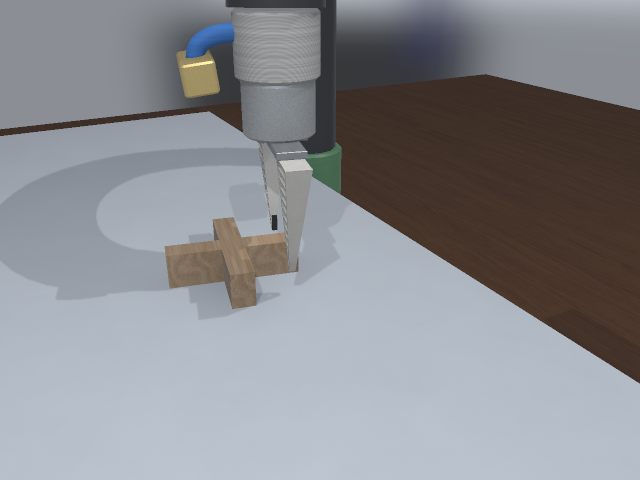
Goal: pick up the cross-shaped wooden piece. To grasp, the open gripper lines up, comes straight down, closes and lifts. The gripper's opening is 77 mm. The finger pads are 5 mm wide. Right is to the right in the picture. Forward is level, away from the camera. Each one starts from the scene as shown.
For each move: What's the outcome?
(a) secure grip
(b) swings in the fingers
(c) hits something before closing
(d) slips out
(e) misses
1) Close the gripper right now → a
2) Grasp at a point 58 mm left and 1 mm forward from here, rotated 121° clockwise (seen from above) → c
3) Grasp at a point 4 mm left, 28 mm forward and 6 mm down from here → a
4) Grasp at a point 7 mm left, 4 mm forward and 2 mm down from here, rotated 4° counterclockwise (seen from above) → a
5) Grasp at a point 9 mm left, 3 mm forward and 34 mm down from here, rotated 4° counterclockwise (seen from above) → c
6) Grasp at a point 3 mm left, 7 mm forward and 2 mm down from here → a
